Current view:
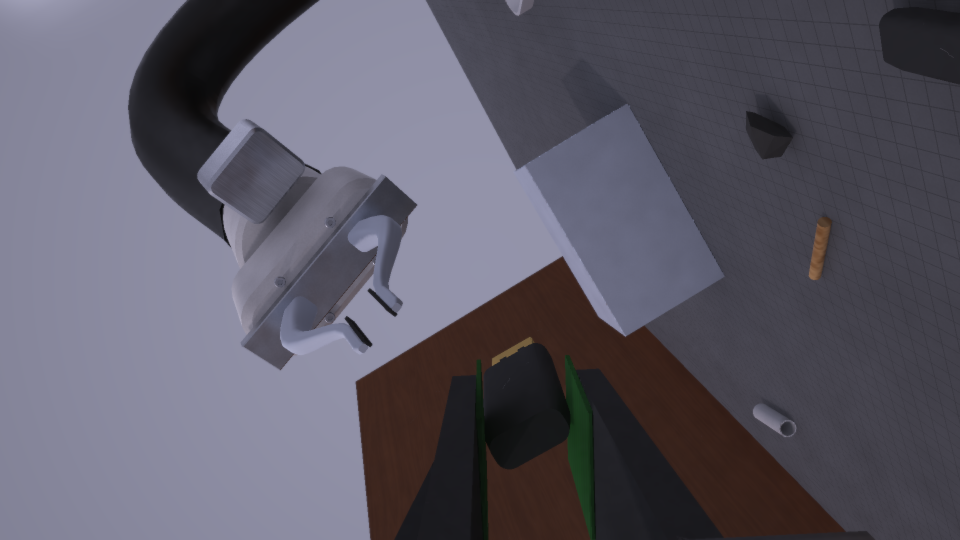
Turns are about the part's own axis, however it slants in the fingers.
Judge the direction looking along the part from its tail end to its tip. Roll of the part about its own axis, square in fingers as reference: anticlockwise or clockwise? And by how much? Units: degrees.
28° anticlockwise

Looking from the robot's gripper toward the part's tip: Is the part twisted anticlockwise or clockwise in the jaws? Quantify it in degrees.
28° anticlockwise
